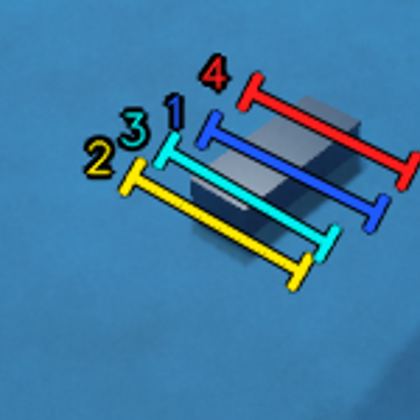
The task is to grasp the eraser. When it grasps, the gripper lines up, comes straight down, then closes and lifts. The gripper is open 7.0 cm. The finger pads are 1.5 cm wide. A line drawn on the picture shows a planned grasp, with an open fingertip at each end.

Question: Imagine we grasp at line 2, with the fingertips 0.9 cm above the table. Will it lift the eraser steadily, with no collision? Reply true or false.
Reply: false
